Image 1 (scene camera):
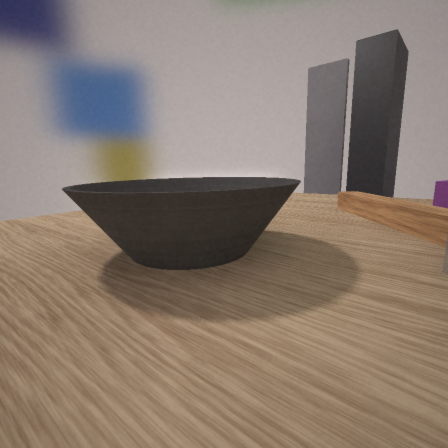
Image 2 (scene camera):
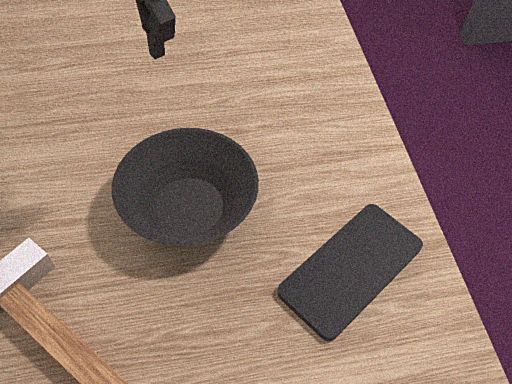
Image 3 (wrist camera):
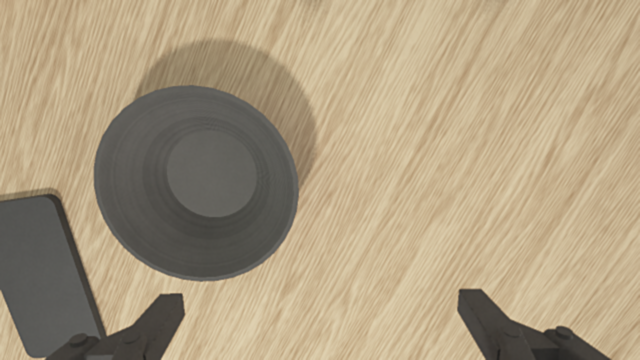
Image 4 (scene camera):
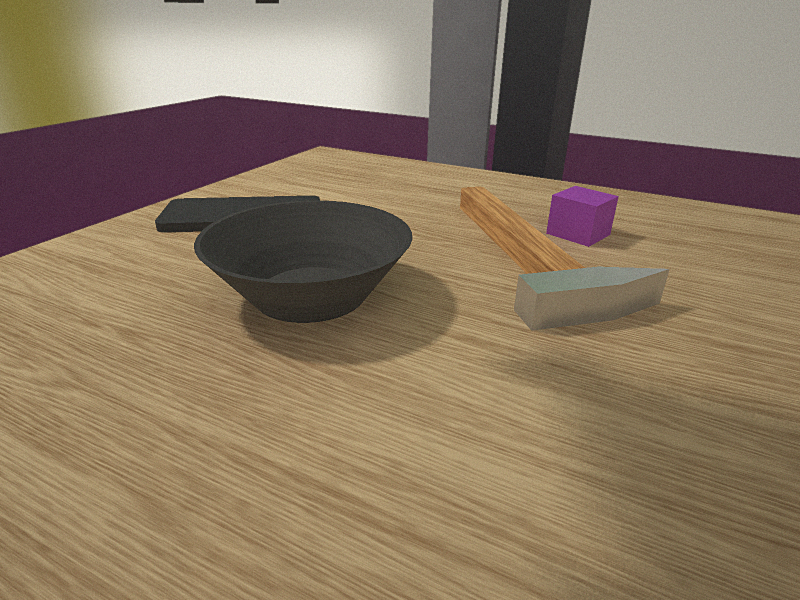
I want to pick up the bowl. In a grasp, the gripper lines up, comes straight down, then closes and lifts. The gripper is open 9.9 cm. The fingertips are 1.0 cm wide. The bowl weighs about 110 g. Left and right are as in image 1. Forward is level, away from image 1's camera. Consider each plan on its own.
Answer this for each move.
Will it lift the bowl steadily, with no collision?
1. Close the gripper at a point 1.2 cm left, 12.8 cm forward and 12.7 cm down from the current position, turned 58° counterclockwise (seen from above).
No.
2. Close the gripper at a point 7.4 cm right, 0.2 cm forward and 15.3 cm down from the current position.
No.
